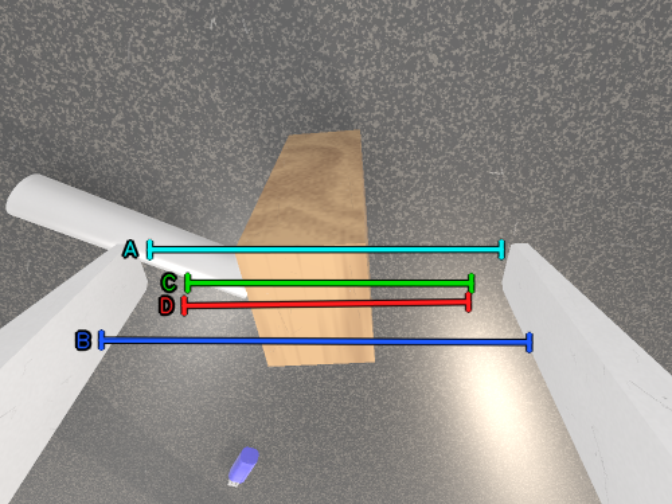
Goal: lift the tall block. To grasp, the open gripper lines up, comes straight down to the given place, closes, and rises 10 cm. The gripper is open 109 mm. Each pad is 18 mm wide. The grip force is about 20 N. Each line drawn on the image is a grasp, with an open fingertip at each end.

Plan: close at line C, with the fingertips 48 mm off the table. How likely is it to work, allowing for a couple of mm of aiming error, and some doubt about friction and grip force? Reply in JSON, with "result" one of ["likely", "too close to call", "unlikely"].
{"result": "likely"}
